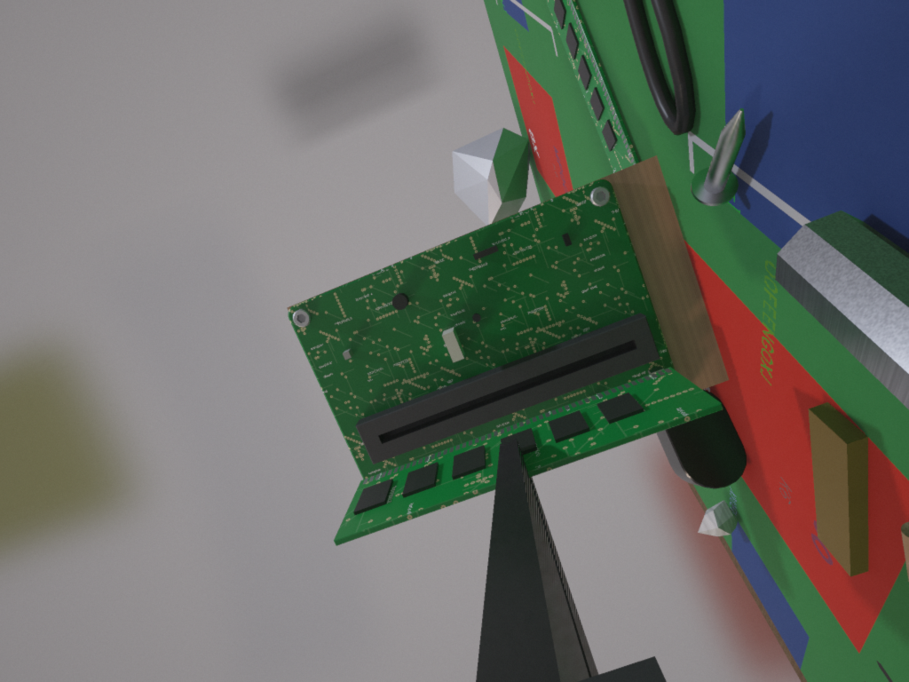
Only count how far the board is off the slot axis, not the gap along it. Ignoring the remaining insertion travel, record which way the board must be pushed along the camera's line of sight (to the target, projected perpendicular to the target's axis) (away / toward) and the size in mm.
Away, 0.8 mm
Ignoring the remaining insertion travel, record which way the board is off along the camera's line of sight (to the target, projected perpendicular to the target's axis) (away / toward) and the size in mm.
Toward, 0.8 mm
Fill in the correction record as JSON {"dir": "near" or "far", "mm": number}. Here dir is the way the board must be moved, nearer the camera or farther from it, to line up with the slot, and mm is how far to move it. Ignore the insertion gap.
{"dir": "far", "mm": 0.8}
